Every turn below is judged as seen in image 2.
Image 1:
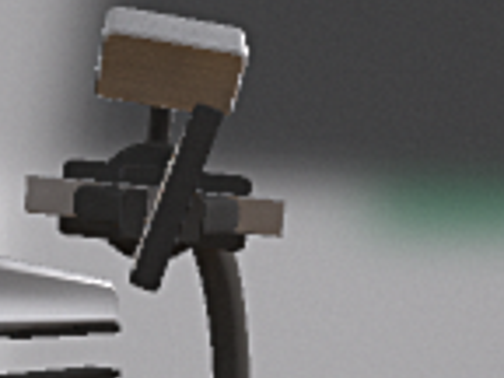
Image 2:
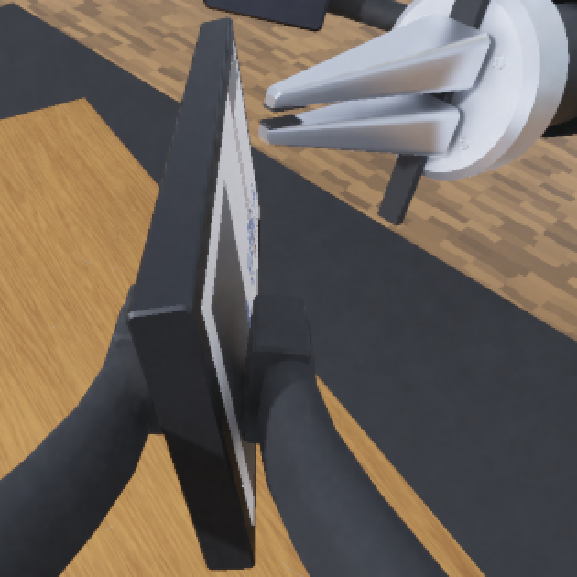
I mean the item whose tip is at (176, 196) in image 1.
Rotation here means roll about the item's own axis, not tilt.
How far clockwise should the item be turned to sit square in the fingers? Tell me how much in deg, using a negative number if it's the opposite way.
15

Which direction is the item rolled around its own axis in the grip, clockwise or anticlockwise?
anticlockwise
